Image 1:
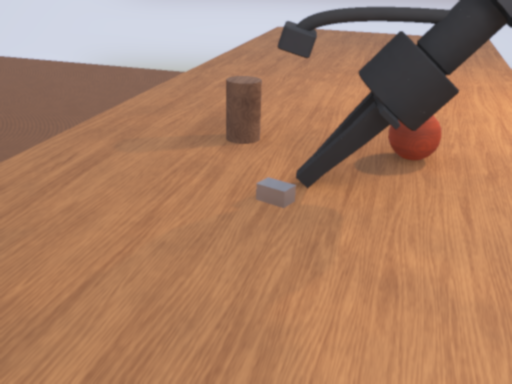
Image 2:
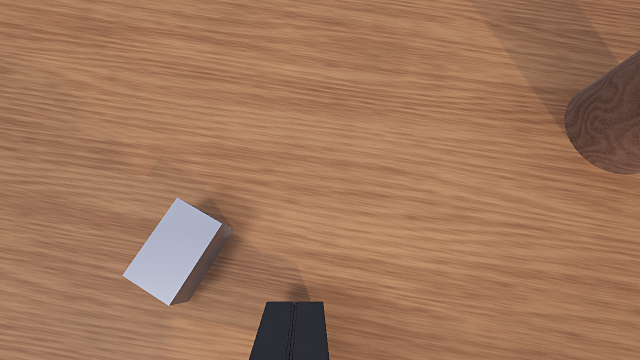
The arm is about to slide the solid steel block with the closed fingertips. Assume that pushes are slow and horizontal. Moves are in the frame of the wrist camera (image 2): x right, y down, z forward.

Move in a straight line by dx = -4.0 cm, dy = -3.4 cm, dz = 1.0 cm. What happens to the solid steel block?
It slides, and turns counterclockwise by about 25° (seen from above).
